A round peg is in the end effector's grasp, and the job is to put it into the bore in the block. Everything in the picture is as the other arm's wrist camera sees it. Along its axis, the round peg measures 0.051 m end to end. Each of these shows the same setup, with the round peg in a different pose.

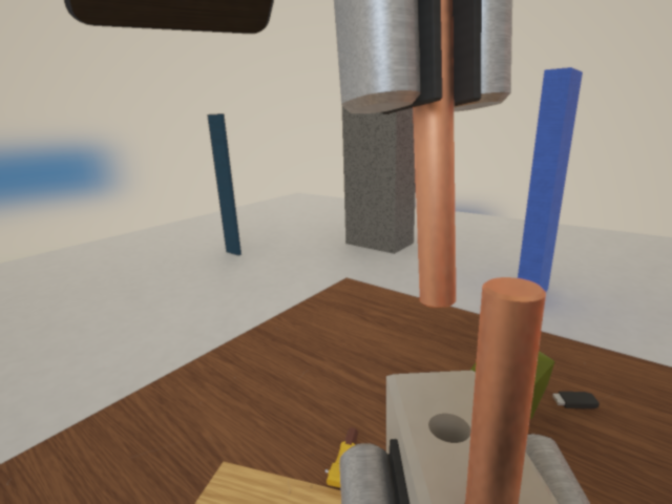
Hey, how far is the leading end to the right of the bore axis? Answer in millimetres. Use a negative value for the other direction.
-3.1

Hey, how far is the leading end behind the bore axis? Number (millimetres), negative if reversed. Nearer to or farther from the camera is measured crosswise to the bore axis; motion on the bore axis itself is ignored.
6.7

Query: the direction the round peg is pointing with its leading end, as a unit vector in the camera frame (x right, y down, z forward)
[0.08, 0.97, 0.22]

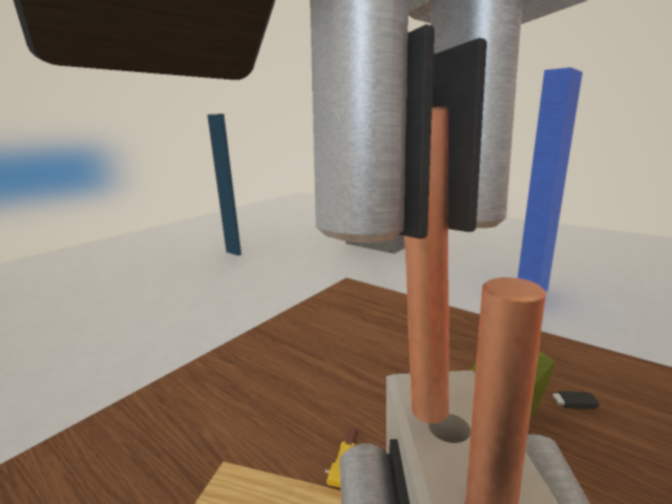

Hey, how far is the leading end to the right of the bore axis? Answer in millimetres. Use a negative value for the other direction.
-3.5

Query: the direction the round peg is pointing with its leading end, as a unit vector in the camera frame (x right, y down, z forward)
[0.10, 0.94, 0.32]

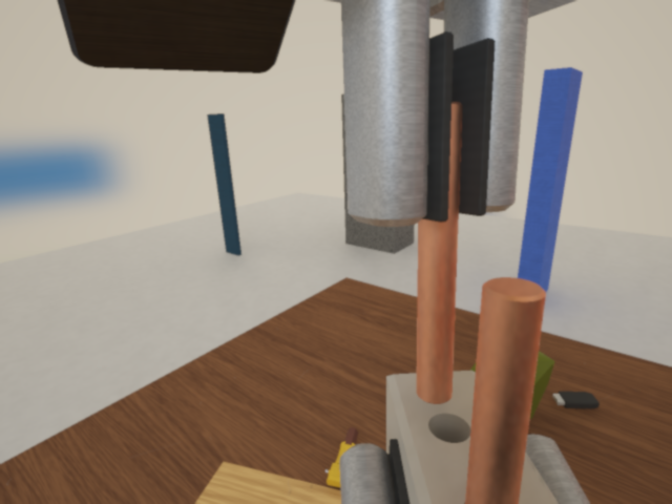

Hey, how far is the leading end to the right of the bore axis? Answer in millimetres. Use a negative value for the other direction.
-3.0

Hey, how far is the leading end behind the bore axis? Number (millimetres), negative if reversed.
2.9

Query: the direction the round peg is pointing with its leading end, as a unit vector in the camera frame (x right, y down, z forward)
[0.04, 0.97, 0.24]

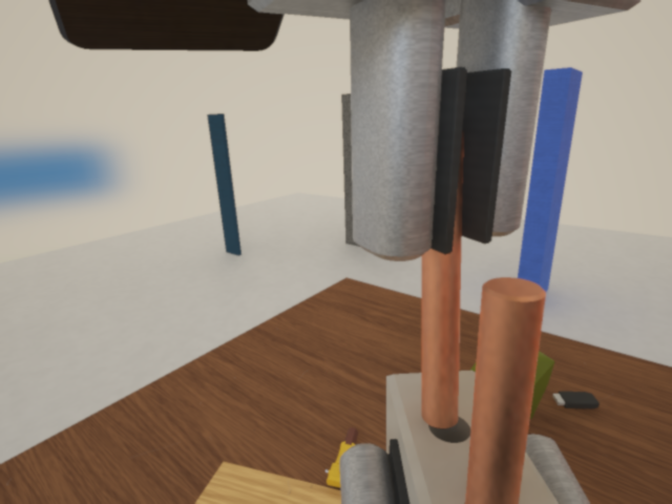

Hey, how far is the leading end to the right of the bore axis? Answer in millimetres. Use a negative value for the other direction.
-1.8

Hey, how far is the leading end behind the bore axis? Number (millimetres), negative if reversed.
1.4

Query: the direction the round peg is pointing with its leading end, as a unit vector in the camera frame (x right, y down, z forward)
[0.05, 0.98, 0.21]

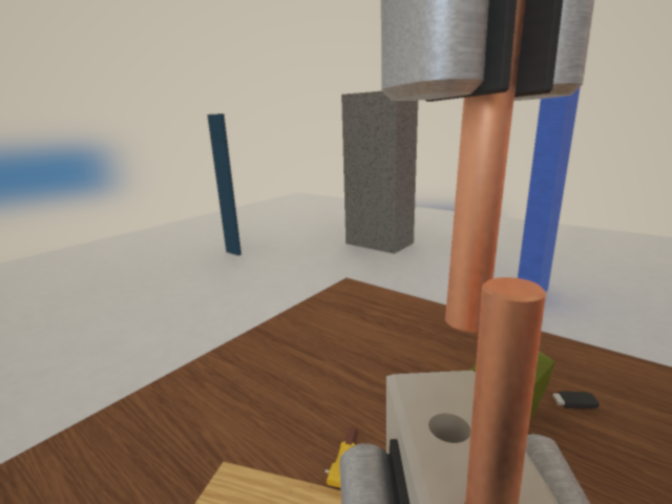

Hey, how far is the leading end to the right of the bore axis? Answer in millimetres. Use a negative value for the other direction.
1.6

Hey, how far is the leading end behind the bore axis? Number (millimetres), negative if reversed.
-1.4

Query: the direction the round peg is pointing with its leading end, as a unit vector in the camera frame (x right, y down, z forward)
[0.00, 0.96, 0.27]

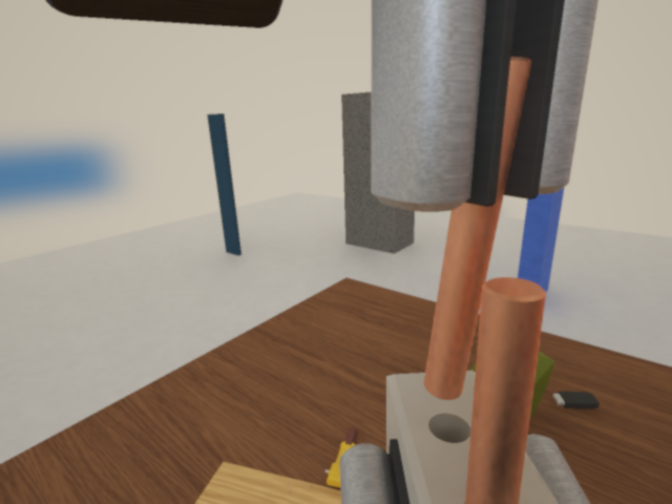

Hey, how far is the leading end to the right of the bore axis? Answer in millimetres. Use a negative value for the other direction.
-1.5

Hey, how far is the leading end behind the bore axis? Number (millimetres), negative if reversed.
-0.9

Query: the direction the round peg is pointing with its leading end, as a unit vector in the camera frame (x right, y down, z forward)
[-0.03, 0.92, 0.39]

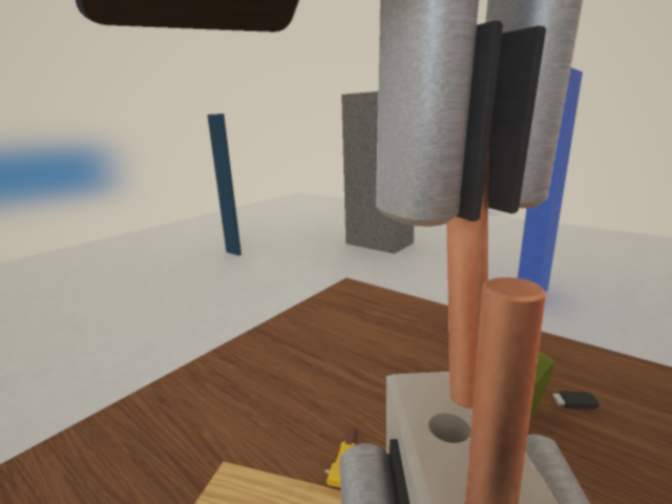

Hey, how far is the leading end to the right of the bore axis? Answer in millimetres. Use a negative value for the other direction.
3.0

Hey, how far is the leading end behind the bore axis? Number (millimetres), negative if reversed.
1.7

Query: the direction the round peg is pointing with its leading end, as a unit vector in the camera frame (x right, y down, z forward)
[0.07, 0.98, 0.19]

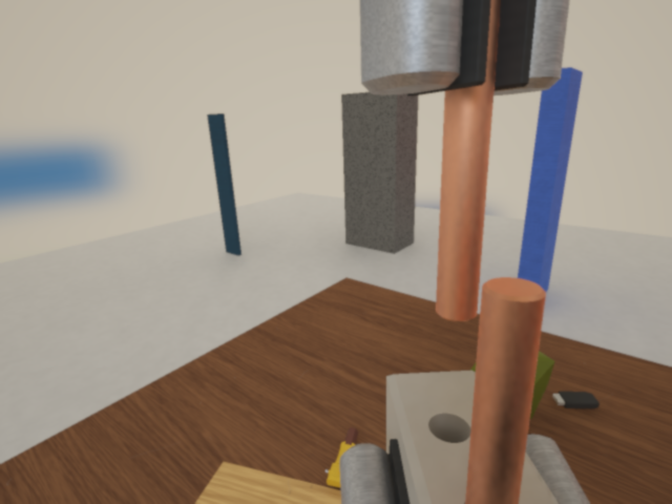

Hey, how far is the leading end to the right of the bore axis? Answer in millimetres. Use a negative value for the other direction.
0.0

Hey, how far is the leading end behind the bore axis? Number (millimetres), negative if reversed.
0.0

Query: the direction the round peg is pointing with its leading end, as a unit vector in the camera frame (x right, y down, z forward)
[0.04, 0.96, 0.29]
